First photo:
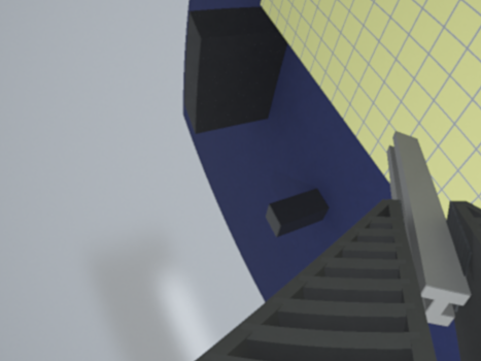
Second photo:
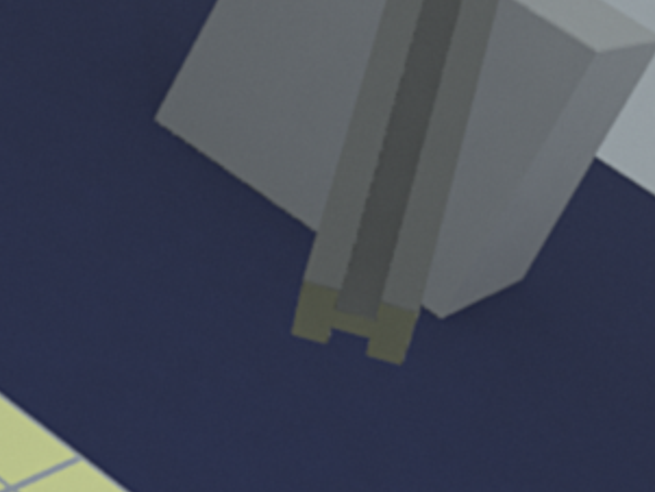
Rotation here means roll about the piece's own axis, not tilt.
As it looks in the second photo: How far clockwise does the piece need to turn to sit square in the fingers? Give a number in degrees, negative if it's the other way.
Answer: +18.3

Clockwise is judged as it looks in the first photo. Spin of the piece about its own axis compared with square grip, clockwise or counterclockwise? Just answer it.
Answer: clockwise

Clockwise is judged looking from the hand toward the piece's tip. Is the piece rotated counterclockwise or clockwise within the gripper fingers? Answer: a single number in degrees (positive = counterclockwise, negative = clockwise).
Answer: -18.3
